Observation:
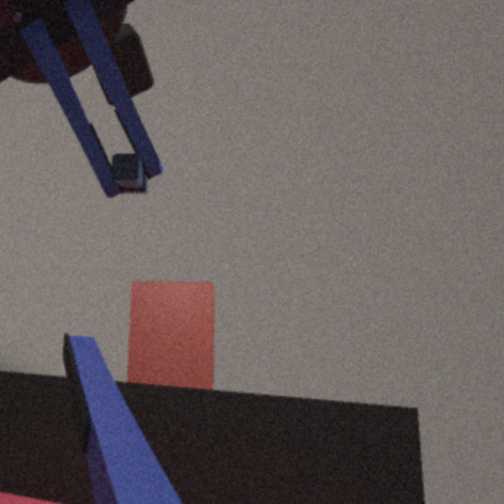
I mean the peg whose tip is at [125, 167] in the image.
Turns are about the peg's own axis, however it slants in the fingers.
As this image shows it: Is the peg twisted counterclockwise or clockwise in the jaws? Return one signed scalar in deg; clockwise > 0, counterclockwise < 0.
+26.7
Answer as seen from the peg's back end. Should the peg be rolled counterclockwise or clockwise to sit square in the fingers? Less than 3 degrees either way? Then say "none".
Clockwise
